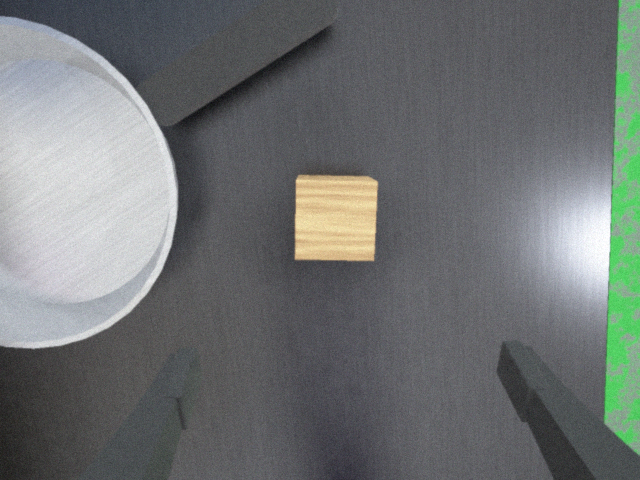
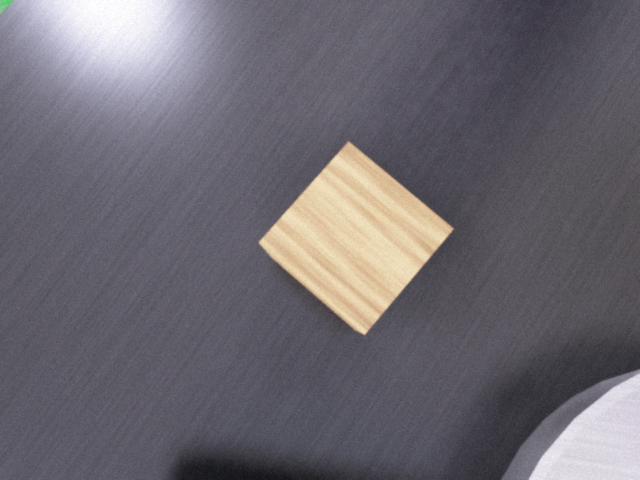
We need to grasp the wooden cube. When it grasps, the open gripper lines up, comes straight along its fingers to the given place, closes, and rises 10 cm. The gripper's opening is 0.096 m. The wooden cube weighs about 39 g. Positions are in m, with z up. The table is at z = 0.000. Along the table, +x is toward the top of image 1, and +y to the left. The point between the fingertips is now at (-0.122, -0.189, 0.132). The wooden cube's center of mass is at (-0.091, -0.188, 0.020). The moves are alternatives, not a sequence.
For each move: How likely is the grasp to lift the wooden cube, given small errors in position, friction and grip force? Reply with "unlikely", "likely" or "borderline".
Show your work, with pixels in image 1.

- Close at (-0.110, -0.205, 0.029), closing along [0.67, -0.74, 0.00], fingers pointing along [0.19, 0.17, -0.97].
Open fingertips: (300, 309) and (435, 192)
Their height above the table: 0.029 m
Way in: clear.
The fingers overlap it by 0.012 m from their tips.
They meet a corner or a slope.
That's too steep for friction to hold.
Answer: unlikely

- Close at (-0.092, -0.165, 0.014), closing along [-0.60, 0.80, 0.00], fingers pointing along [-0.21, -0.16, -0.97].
Open fingertips: (225, 264) and (361, 161)
Their height above the table: 0.014 m
Way in: clear.
The fingers overlap it by 0.028 m from their tips.
They meet a corner or a slope.
That's too steep for friction to hold.
Answer: unlikely
